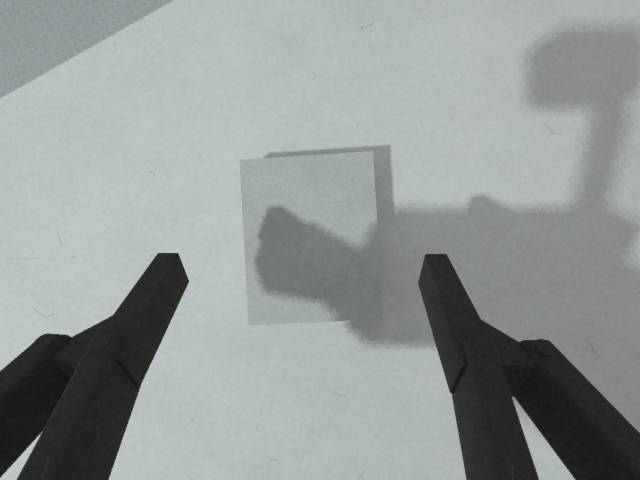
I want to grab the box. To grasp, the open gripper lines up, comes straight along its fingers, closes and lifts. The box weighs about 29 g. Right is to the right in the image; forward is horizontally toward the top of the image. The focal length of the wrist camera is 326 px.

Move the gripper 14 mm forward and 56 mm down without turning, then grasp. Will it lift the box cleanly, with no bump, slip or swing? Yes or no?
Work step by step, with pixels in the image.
Open fingertips: (230, 234) and (391, 234)
Their height above the table: 11 mm
Way in: clear.
The fingers overlap it by 18 mm from their tips.
Width at the pads: 68 mm
Once gripped, the pads press on it head-on.
Weight: about 29 g
Center of mass: (311, 238)
The pads can hold that.
Answer: Yes

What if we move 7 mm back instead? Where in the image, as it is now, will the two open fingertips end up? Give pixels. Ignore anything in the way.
(184, 287) and (421, 289)

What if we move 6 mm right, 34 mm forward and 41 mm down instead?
(233, 192) and (408, 192)

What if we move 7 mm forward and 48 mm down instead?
(225, 247) and (394, 248)

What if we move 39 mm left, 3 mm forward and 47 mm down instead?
(149, 255) and (317, 256)

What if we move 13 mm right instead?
(220, 268) and (458, 269)

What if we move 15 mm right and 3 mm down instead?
(227, 267) and (461, 269)

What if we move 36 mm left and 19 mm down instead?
(121, 264) and (322, 265)

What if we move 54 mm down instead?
(229, 260) and (392, 261)
